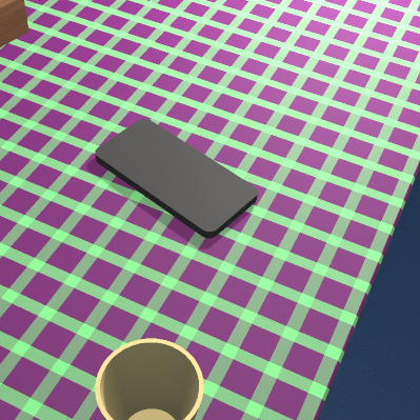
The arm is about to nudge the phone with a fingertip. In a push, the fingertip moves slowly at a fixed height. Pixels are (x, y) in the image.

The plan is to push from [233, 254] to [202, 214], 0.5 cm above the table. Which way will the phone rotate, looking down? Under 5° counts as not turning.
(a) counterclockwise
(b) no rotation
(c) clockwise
b
